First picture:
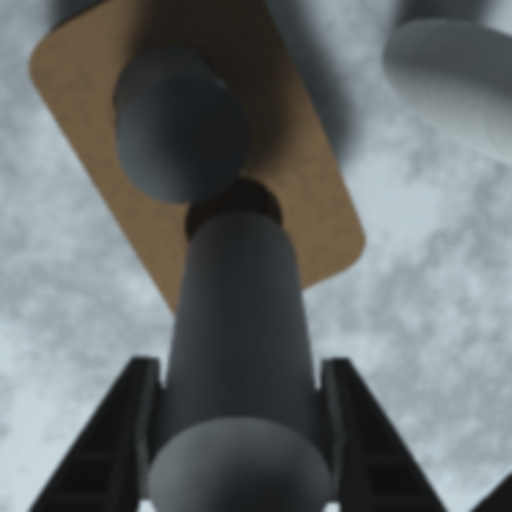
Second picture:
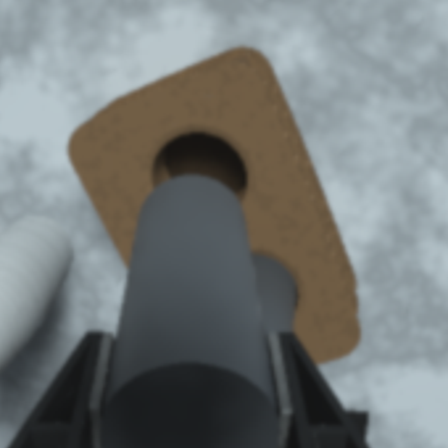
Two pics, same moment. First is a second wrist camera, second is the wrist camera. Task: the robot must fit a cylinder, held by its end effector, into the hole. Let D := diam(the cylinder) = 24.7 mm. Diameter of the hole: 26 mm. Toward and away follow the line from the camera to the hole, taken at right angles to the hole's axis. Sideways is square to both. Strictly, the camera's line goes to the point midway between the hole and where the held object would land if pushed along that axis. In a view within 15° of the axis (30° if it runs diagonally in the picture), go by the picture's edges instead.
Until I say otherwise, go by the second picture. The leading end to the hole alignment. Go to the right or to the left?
left

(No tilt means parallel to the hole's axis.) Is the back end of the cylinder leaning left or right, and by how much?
Right, 9°

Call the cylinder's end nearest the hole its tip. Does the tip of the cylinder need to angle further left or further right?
Further right
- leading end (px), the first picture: (241, 263)
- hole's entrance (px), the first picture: (234, 224)
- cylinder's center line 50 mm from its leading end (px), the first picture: (240, 390)
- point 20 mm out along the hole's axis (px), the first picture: (247, 255)
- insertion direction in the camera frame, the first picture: [-0.15, -0.60, 0.79]
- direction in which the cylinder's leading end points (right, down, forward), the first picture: [0.01, -0.60, 0.80]
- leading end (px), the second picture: (191, 226)
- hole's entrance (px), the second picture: (198, 179)
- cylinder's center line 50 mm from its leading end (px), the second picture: (190, 342)
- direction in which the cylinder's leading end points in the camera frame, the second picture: [0.01, -0.60, 0.80]
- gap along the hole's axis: 28.5 mm
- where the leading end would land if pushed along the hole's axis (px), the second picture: (209, 186)
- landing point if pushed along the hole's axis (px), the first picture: (223, 218)

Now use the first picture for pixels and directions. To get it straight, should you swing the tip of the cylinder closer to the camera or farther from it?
closer

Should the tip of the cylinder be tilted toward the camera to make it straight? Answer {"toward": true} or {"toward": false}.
{"toward": true}
